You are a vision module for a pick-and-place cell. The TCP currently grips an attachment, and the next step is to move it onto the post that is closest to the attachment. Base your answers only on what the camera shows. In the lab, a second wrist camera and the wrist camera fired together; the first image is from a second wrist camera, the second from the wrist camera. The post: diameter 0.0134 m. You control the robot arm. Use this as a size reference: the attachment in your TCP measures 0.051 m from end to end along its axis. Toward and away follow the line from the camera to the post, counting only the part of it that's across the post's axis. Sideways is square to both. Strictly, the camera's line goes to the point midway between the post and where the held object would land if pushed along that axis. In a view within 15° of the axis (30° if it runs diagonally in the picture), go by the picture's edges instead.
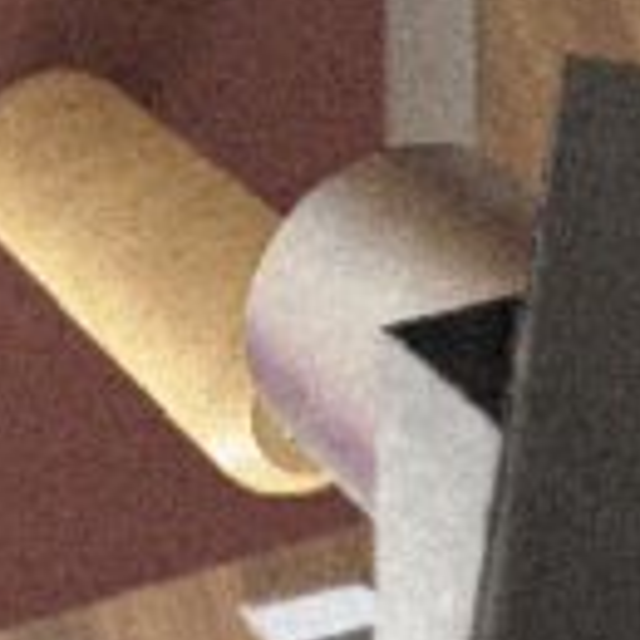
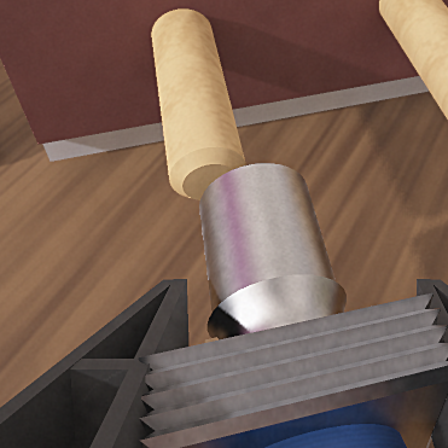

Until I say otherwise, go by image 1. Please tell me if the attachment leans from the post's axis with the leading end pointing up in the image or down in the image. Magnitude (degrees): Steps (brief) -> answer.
Leading end at [398, 298]
10 mm back along its center line: [487, 373]
If it were straight, that would be at [487, 367]
The difference has a component of 4.8 px down in the image
At about 19.22 px/mm, that's 4.8 / 19.22 = 0.2 mm
Its tail end leans asin(0.2 / 10) = 1° that way, so its leading end points up in the image
Final answer: Up, 1 deg
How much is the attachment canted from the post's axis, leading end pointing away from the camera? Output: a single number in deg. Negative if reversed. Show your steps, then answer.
If it were straight, the attachment would be seen about 37° from end-on
It's seen about 38° from end-on
Its tail end leans 38 - 37 = 1° farther from the camera, so its leading end points closer to the camera
Final answer: -1
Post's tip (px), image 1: [326, 401]
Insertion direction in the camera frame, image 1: [-0.58, -0.29, 0.77]
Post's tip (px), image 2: [210, 182]
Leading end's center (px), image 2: [254, 199]
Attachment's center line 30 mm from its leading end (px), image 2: [290, 372]
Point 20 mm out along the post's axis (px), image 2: [229, 286]
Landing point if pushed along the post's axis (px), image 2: [250, 186]
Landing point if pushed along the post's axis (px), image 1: [373, 279]
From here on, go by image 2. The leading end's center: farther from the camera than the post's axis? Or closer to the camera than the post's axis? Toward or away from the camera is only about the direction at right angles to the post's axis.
Farther
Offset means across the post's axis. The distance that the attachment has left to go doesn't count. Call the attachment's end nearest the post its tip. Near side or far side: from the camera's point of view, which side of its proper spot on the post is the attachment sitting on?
Far side
